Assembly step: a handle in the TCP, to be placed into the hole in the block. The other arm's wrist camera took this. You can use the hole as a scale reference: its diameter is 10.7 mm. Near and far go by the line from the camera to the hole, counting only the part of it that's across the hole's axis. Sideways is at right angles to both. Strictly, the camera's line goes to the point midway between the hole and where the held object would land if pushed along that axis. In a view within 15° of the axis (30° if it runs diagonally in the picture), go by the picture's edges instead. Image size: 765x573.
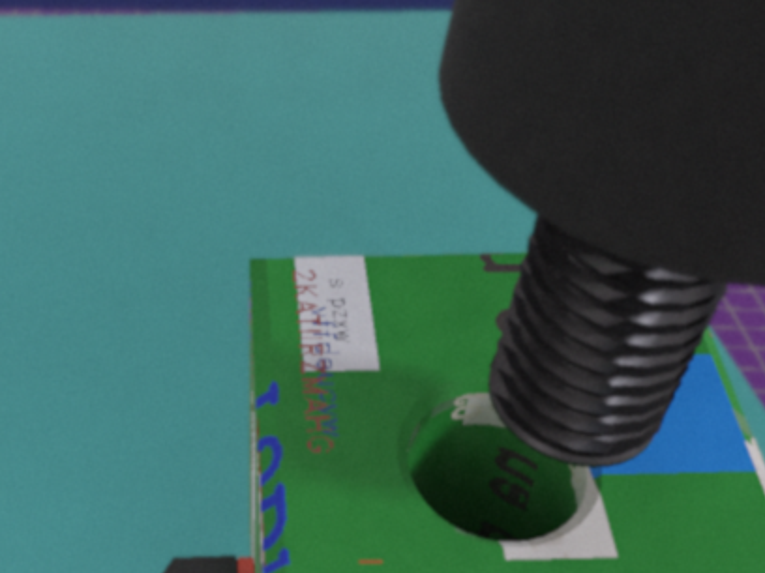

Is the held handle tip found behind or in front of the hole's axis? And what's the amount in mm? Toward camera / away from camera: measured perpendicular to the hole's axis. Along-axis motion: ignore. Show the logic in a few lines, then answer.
Tip at (571,400), hole at (498,456)
Gap along the axis ≈ 5.3 mm
Pushed straight in, it lands at (555,455)
Its miss has a component of 18.4 px away from the viewer
Scale that way ≈ 13.42 px/mm
Offset = 18.4 / 13.42 = 1.4 mm
So: behind, 1.4 mm

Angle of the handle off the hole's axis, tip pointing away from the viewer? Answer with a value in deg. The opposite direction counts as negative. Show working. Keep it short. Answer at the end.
If it were straight, the handle would be seen about 40° from end-on
It's seen about 43° from end-on
Its back end leans 43 - 40 = 3° away from the viewer, so its tip points toward the viewer
So: -3

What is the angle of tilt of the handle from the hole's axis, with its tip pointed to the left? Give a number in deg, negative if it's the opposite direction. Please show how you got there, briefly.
Tip at (571,400)
20 mm back along its center line: (678,128)
If it were straight, that would be at (649,133)
The difference has a component of 26.7 px to the right
At about 22.92 px/mm, that's 26.7 / 22.92 = 1.2 mm
Its back end leans asin(1.2 / 20) = 3° that way, so its tip points to the left
So: 3

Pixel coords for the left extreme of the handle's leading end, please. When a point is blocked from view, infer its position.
(489,373)

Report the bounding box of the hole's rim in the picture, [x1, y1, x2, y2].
[408, 386, 588, 534]

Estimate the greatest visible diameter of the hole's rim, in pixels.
184 px

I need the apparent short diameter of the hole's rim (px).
143 px

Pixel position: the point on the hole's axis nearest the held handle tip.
(511,402)

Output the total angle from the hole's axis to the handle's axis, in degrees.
4°

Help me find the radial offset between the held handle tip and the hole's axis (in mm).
3.4 mm
